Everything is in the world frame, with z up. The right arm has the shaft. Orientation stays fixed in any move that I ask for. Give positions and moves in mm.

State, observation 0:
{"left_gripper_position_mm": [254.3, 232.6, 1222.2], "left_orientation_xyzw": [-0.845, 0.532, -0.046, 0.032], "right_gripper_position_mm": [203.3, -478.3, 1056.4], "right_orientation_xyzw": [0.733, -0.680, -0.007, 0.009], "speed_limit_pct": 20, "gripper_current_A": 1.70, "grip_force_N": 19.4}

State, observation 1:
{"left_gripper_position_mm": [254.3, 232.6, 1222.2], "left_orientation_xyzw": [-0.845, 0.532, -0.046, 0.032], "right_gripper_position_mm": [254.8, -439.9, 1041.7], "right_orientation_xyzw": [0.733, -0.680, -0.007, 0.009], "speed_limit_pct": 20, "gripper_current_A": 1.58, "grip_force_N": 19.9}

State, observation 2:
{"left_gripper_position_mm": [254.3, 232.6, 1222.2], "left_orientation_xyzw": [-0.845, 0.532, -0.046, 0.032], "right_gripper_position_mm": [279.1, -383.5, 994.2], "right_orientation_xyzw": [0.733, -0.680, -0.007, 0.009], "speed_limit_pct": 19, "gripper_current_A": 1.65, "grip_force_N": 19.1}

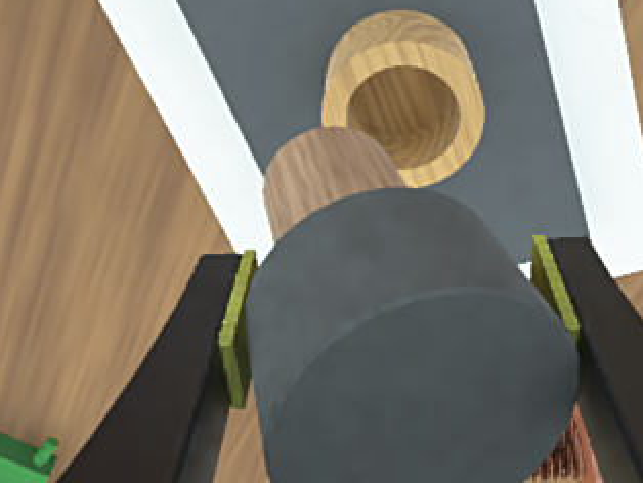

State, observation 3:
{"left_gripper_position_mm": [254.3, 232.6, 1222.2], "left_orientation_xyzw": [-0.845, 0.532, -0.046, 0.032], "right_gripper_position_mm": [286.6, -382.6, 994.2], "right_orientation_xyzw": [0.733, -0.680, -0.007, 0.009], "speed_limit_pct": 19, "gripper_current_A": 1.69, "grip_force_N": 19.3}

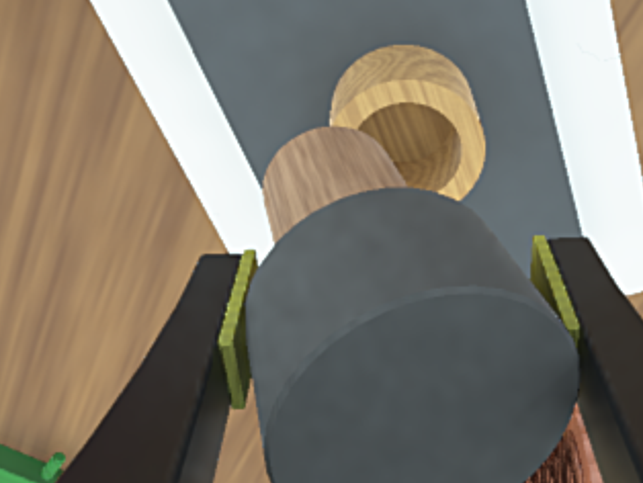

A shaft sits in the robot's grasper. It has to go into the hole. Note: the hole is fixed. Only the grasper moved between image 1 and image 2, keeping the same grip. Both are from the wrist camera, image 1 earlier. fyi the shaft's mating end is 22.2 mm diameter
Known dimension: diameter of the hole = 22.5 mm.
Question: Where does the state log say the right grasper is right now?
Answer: [286.6, -382.6, 994.2]
